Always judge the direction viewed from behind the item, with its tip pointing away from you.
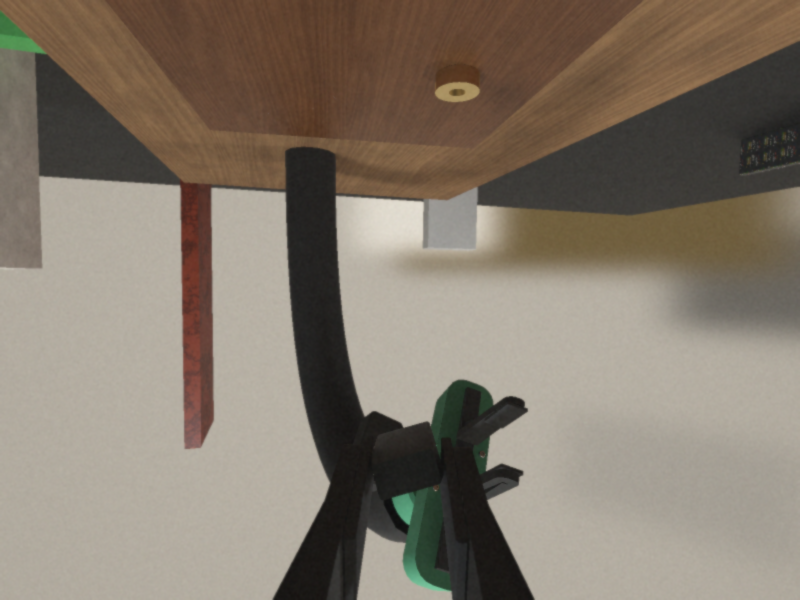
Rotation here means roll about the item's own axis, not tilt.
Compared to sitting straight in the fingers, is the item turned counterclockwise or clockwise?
counterclockwise
